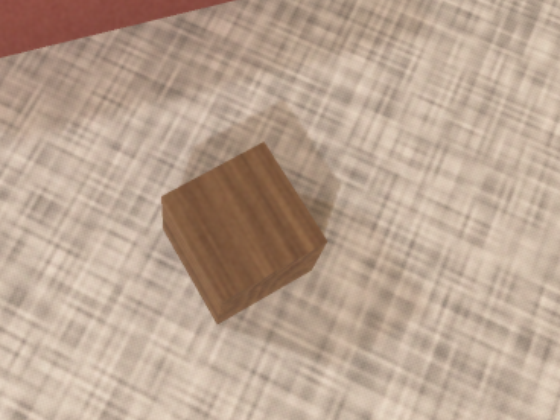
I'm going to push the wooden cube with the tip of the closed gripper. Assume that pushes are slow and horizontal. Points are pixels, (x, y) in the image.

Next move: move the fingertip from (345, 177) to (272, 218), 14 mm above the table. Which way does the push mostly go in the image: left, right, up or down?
left

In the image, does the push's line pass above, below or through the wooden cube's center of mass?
Through it

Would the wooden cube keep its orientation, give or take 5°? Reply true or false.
true
